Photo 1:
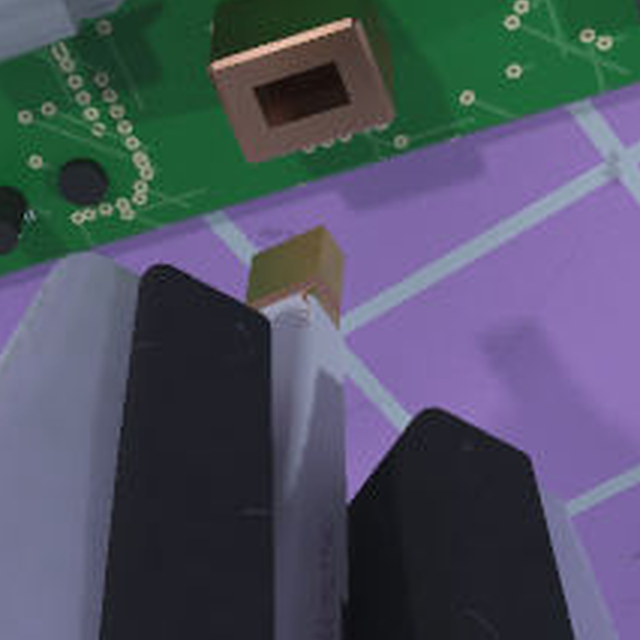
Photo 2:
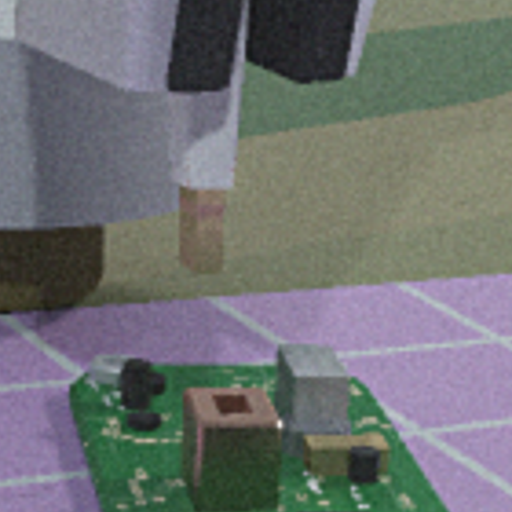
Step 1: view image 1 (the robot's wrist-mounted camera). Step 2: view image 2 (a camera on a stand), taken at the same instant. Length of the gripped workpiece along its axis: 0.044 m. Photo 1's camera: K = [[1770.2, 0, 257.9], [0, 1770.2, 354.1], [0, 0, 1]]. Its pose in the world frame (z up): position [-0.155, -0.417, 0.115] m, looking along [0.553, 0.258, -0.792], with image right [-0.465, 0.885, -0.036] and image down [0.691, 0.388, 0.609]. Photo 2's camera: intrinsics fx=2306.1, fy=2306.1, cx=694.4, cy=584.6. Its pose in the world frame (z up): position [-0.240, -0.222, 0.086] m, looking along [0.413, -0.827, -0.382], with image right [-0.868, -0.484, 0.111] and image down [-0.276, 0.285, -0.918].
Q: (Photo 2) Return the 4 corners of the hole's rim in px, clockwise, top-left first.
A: (210, 394), (244, 394), (254, 414), (220, 414)
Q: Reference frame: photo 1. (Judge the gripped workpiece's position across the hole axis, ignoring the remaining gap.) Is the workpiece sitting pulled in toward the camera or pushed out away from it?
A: Pushed out away from the camera, 4 mm.
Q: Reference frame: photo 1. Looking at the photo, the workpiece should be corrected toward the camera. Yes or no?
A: Yes
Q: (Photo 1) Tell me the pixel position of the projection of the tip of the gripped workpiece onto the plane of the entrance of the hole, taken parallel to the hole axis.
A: (302, 142)
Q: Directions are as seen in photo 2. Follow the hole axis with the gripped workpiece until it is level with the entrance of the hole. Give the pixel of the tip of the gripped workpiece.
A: (196, 400)
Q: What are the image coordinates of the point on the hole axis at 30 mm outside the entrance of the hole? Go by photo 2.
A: (243, 96)
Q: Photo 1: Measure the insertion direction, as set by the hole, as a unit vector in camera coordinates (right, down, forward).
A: [0.04, -0.61, 0.79]
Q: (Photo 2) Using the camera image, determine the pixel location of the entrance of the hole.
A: (232, 404)
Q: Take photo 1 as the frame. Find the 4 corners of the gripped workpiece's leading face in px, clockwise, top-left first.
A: (252, 254), (324, 222), (345, 253), (273, 285)
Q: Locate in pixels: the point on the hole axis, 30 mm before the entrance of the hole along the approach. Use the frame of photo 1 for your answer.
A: (291, 378)
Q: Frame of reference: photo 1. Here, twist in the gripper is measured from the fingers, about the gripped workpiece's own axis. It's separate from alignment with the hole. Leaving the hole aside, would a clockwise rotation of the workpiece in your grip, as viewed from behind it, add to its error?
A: Yes
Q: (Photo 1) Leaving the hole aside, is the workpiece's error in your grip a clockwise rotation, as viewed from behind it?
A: Yes
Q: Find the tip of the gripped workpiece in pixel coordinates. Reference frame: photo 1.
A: (298, 254)
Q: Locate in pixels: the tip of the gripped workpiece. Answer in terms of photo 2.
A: (199, 267)
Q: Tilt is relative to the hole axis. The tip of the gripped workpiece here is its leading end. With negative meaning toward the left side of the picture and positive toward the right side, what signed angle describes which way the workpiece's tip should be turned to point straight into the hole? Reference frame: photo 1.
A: -3°
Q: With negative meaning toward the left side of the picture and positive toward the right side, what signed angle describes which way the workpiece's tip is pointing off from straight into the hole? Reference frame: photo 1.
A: +3°
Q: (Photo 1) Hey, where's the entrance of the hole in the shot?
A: (301, 95)
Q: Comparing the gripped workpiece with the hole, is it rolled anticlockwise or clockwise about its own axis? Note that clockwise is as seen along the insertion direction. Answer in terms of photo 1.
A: Anticlockwise
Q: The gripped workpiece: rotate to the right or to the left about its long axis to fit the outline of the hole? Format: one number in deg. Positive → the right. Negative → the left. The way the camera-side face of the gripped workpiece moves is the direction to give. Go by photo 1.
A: 10
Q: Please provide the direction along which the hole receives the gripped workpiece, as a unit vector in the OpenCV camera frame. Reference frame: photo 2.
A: [-0.11, 0.92, 0.38]
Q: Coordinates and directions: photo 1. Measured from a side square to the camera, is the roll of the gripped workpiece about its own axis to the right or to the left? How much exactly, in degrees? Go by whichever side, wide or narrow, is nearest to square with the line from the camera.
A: 36° left
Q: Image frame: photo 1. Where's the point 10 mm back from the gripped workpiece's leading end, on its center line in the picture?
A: (286, 355)
